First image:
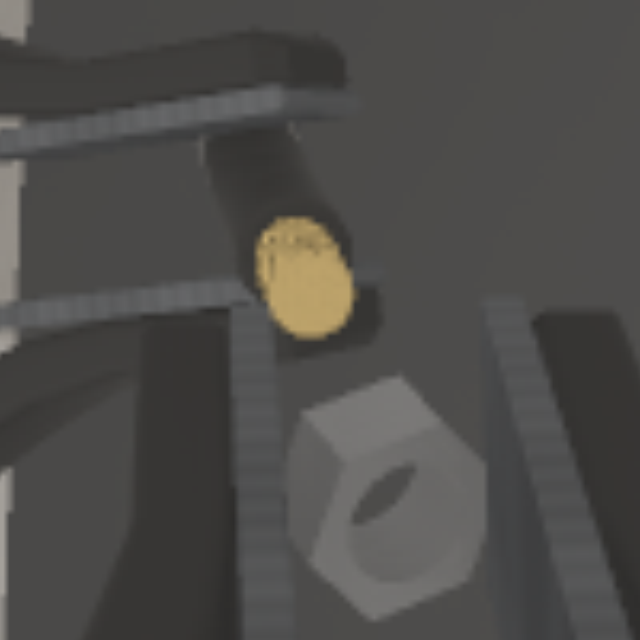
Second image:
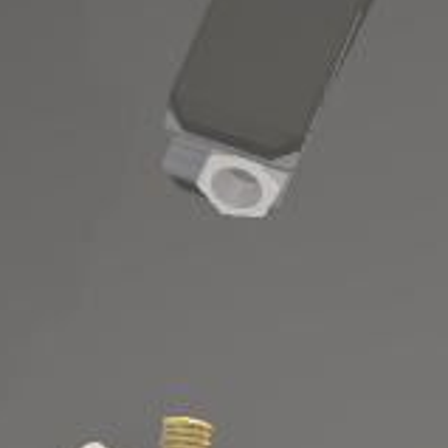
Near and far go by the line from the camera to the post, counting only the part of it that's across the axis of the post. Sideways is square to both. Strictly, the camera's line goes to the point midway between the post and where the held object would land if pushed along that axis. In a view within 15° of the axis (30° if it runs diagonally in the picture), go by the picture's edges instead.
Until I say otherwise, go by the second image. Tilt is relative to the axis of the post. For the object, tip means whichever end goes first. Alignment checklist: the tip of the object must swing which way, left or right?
right
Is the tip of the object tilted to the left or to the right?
The tip is tilted to the left.
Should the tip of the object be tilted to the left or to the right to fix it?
The tip should be tilted to the right.
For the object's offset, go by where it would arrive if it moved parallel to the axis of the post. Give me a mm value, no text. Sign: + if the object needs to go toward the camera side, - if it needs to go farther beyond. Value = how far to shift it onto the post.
-0.8
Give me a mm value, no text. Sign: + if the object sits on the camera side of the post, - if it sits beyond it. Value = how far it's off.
0.8
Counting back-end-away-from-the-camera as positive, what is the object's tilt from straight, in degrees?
20 degrees
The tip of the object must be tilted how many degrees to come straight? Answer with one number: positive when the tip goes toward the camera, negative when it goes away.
-20°
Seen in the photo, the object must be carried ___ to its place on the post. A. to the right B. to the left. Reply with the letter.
B
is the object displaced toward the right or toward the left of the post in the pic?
toward the right
